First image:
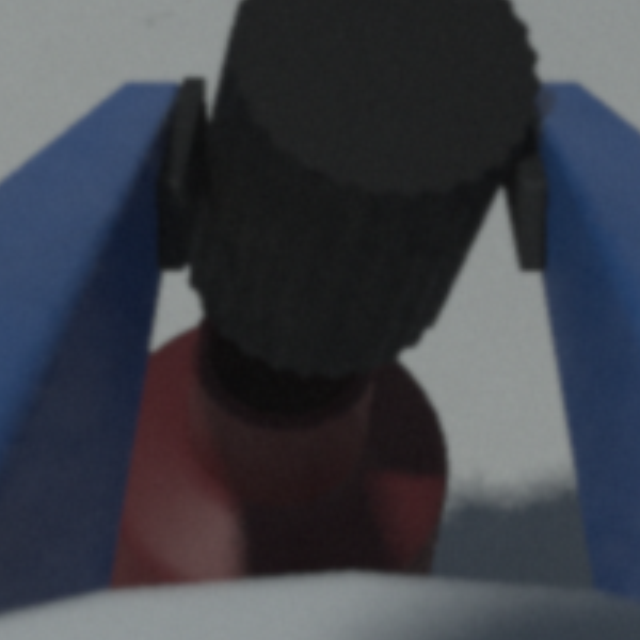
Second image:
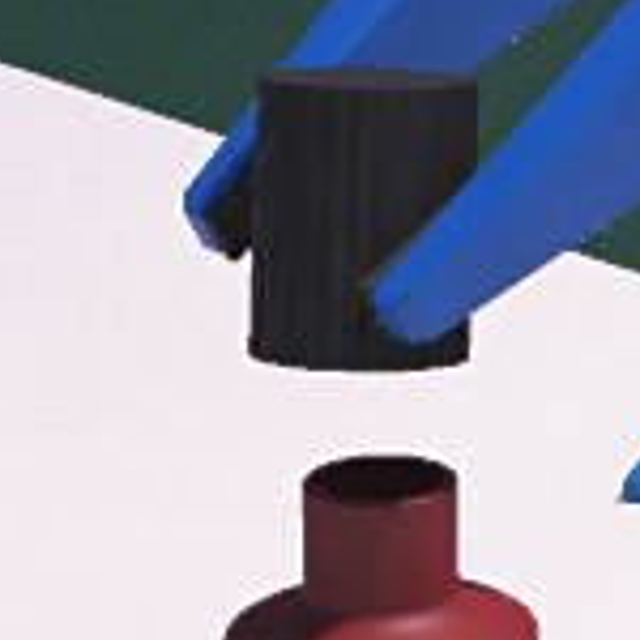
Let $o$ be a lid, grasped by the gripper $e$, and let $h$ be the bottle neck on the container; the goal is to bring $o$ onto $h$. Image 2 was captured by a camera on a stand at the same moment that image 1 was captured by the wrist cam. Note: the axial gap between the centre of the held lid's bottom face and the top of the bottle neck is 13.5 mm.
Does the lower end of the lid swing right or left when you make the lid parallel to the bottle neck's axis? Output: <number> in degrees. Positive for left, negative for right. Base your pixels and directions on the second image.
-3
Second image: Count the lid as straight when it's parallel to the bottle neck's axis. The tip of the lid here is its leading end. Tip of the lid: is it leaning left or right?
Left.
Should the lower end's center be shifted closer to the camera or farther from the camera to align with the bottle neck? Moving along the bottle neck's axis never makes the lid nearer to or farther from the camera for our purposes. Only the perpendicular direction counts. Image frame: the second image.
Closer
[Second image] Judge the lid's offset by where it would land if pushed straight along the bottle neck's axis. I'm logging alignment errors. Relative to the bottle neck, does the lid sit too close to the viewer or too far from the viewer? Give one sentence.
It sits too far from the viewer.
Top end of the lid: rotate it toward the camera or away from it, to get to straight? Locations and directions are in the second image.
Toward
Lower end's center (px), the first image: [318, 251]
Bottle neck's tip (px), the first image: [284, 349]
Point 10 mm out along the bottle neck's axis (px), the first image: [290, 283]
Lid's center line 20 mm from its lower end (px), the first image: [361, 128]
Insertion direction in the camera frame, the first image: [-0.08, 0.69, 0.72]
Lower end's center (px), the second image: [359, 356]
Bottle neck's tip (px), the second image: [380, 478]
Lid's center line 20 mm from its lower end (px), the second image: [365, 171]
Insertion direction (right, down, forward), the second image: [-0.04, 0.97, 0.24]
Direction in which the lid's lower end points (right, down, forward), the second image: [-0.05, 1.00, 0.06]
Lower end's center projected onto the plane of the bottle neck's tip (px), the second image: [360, 475]
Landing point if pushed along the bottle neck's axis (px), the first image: [308, 342]
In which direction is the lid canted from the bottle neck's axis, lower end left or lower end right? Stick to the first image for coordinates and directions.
Left
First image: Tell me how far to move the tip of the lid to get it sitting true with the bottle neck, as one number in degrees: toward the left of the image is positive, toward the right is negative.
-7°
